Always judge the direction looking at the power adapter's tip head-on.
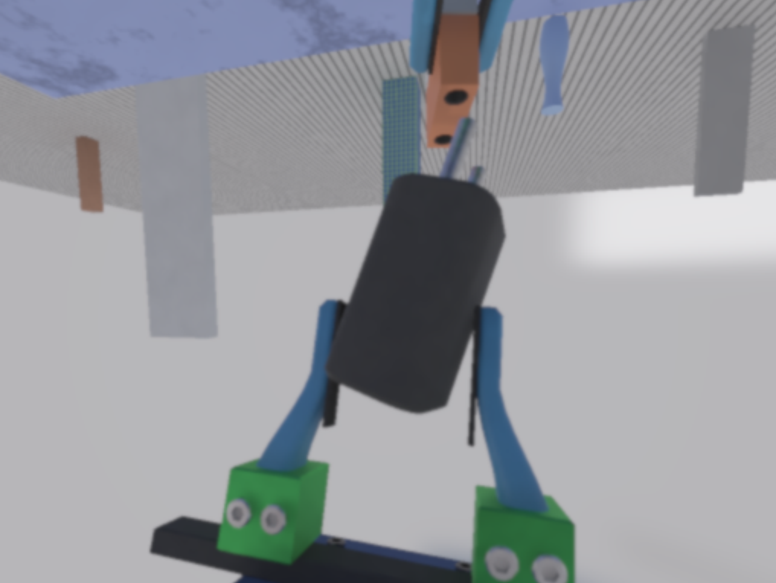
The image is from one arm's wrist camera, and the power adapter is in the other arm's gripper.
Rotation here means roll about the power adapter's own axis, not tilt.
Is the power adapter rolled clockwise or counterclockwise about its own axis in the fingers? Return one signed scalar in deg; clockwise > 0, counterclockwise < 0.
10

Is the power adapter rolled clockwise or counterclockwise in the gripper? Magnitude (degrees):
10° clockwise
